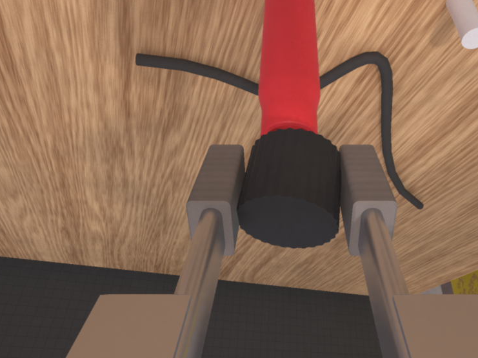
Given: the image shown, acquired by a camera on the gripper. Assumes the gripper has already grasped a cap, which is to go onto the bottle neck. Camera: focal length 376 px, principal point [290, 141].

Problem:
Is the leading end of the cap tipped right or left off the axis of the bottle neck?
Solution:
right
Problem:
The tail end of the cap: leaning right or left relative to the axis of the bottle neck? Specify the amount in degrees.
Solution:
left, 7°
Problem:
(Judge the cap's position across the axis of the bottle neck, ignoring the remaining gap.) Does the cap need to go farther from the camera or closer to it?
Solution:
Farther from the camera, by 8.1 mm.
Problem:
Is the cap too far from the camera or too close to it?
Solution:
Too close to the camera, by 8.1 mm.
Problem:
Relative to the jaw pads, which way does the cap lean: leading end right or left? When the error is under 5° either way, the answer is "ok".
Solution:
right
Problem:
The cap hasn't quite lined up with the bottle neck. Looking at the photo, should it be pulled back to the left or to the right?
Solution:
It should be pulled back to the left.
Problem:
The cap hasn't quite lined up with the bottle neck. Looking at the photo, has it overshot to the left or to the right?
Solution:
It has overshot to the right.
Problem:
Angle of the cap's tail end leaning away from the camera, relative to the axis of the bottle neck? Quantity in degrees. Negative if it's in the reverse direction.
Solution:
-5
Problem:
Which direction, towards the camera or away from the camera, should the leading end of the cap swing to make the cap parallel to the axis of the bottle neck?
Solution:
towards
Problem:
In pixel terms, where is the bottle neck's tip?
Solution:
[289, 140]
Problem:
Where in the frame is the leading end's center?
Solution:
[296, 159]
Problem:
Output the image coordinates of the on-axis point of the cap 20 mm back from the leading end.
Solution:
[287, 220]
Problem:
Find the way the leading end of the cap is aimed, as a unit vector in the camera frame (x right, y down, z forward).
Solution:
[0.12, -0.75, 0.65]
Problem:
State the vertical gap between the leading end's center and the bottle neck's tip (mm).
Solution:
12.9 mm
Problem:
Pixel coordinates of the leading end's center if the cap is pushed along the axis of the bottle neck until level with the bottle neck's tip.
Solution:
[295, 124]
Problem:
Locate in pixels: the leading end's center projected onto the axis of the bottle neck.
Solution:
[289, 174]
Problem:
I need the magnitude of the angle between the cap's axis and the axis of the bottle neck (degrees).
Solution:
9°
